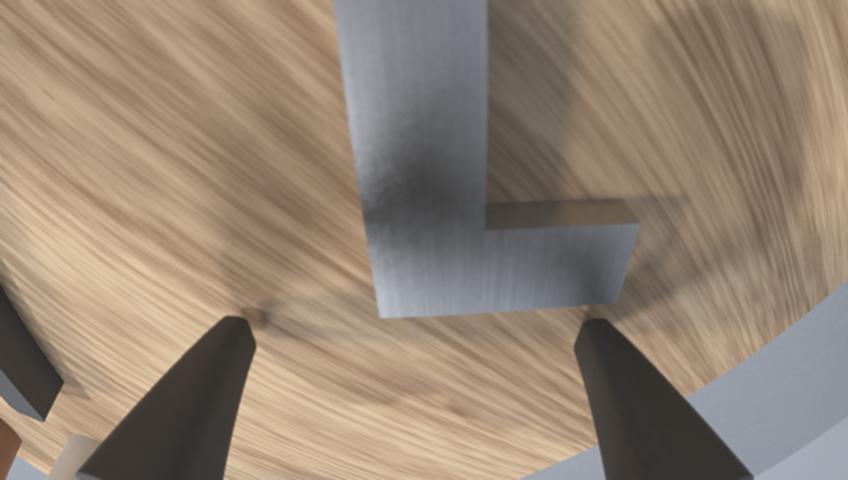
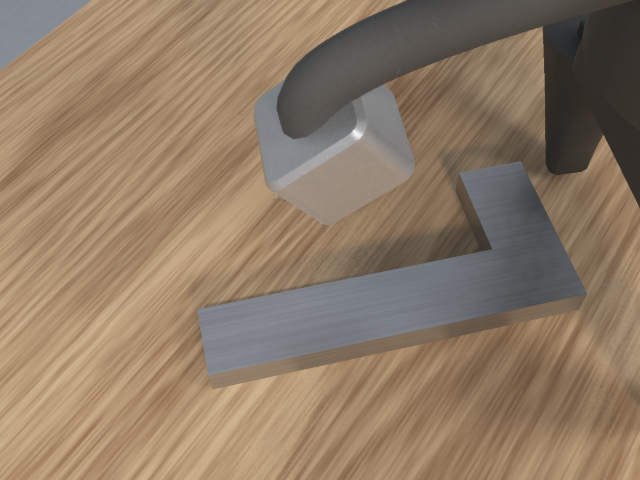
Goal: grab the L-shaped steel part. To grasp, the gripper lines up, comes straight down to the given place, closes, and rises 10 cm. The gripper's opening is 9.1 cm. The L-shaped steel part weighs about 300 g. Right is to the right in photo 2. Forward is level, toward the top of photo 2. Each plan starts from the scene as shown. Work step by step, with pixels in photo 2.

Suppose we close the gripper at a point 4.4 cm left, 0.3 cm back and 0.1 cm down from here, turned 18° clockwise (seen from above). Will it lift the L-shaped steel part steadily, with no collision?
Open fingertips: (479, 415) and (489, 183)
Their height above the table: 0.3 cm
Way in: a finger hits the L-shaped steel part at (479, 169).
Answer: No.

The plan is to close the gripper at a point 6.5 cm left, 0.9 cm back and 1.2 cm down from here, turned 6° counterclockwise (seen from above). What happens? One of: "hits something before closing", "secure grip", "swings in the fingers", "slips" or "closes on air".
Open fingertips: (379, 216) and (468, 443)
Their height above the table: -0.8 cm
Way in: a finger hits the table at (455, 439).
Answer: hits something before closing

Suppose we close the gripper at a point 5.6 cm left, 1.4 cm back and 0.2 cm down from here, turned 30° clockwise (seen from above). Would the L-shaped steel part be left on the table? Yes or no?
Open fingertips: (412, 441) and (486, 211)
Their height above the table: 0.3 cm
Way in: a finger hits the L-shaped steel part at (475, 186).
Answer: Yes
